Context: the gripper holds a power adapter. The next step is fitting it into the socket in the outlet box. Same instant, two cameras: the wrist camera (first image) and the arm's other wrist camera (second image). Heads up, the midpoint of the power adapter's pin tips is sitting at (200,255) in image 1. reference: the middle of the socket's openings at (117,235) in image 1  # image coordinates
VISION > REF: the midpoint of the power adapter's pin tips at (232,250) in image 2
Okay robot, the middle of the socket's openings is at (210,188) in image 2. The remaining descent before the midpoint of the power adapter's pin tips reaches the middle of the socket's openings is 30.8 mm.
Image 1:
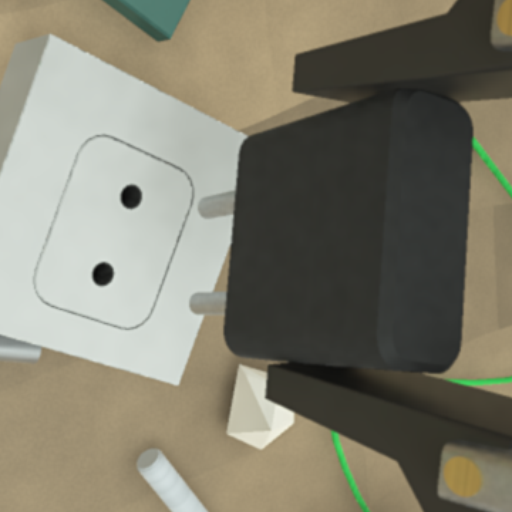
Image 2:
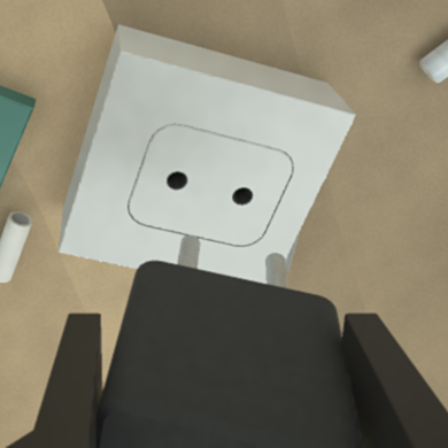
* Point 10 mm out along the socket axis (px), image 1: (137,241)
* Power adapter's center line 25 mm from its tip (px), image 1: (288,245)
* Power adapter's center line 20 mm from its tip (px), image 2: (230,311)
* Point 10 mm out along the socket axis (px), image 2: (216,209)
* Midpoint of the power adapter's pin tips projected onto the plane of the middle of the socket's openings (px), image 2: (210,178)
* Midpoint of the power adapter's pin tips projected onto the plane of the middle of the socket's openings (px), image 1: (128,235)

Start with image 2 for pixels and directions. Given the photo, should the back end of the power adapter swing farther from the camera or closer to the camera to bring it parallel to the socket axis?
Farther

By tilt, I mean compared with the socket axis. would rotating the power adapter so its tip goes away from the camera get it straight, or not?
no

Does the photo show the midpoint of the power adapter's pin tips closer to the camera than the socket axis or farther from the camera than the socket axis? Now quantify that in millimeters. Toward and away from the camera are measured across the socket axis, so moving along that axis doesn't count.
3 mm closer

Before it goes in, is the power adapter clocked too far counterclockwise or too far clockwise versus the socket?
counterclockwise

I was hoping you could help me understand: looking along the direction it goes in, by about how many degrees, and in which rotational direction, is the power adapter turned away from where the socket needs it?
9.3° counterclockwise

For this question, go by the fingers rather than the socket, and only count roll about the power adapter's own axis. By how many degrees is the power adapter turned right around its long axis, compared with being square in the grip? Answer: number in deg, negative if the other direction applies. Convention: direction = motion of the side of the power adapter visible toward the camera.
7.8
